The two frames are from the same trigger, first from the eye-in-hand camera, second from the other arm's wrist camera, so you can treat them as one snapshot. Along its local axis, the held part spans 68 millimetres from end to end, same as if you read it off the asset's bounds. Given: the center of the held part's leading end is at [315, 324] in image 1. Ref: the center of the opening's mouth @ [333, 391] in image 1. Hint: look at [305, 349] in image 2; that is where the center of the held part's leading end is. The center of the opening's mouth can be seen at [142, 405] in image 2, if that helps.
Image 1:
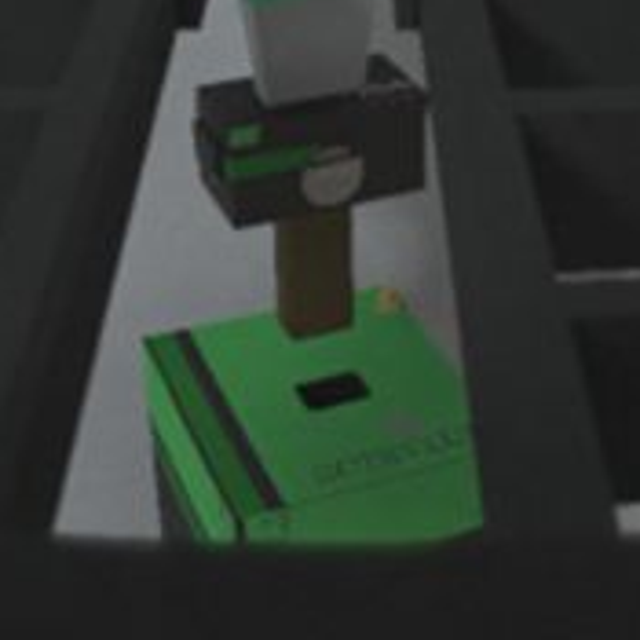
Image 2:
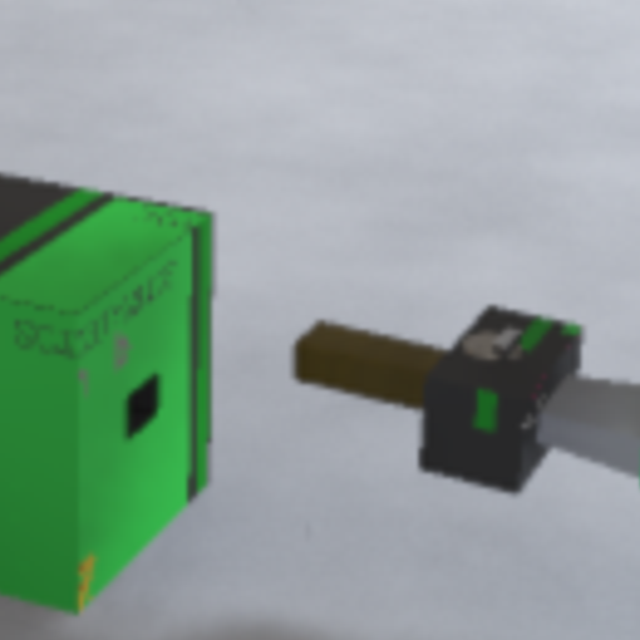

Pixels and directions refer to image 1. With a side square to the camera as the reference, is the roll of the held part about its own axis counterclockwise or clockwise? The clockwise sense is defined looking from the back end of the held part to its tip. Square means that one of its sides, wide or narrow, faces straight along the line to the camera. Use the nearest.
Counterclockwise
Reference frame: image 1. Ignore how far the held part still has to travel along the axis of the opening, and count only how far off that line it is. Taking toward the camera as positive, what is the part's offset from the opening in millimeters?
10.2 mm
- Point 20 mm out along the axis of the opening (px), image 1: [331, 263]
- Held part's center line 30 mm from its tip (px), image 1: [310, 90]
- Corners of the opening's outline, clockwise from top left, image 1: [291, 385], [356, 369], [374, 396], [309, 413]
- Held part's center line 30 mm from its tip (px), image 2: [552, 407]
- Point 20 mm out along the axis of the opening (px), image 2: [297, 440]
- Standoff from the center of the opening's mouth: 18.5 mm
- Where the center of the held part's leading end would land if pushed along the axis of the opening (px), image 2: [164, 320]
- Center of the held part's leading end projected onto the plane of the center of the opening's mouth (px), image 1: [317, 443]
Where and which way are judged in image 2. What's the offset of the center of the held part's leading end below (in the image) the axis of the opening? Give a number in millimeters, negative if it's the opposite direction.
-10.4
